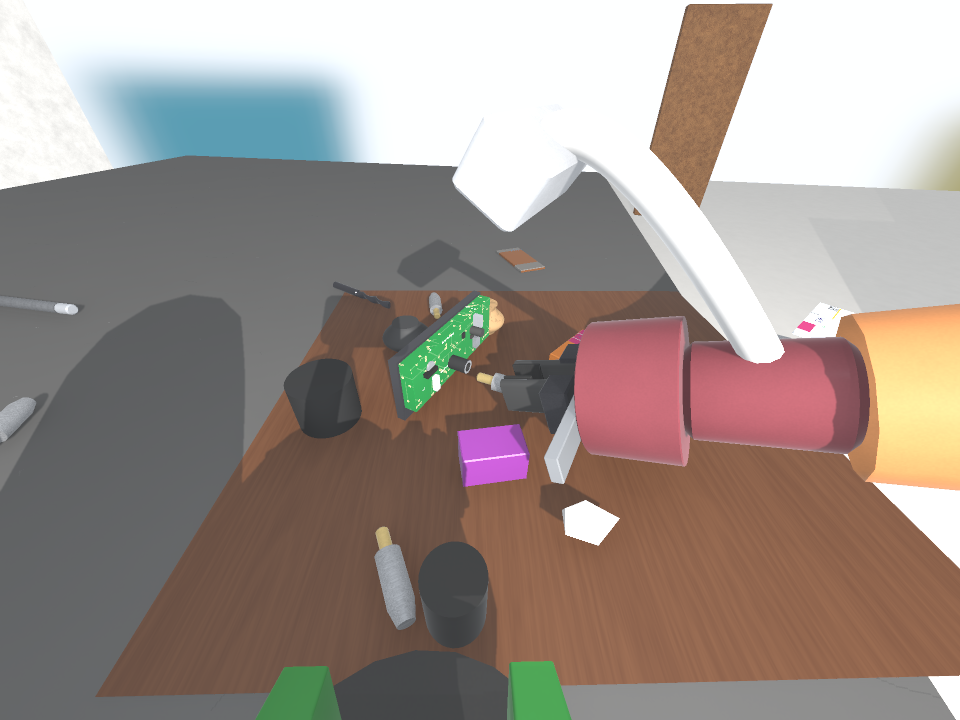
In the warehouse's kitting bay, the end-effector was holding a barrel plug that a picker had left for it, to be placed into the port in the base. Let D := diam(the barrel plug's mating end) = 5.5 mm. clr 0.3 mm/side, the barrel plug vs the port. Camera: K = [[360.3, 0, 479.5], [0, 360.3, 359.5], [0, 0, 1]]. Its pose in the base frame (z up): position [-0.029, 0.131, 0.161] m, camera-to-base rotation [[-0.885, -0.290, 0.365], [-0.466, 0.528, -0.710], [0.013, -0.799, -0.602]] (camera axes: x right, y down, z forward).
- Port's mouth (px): [468, 366]
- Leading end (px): [477, 376]
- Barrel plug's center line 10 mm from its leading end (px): [492, 380]
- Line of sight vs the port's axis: 67°
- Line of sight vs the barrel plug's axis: 71°
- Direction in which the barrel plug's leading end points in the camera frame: [-0.91, -0.26, 0.33]
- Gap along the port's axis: 9.6 mm
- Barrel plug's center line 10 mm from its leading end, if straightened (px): [492, 381]
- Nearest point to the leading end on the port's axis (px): [481, 371]
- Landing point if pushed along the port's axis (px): [464, 371]
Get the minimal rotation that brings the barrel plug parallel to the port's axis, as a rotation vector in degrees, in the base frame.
[0, 0, -3]
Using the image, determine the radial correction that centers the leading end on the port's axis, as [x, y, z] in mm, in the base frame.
[0.0, -4.9, 0.2]
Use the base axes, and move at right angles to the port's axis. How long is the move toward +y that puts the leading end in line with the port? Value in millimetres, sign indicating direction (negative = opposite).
-4.9
